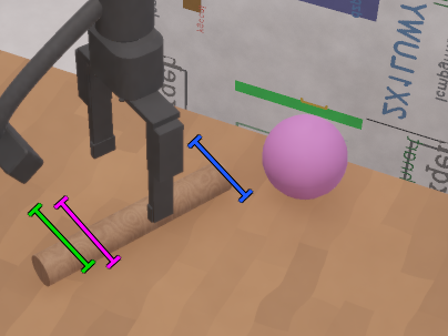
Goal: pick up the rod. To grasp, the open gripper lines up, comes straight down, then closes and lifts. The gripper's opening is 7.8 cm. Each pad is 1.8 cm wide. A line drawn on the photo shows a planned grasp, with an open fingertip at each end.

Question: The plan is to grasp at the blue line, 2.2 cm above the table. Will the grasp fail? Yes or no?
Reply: Yes
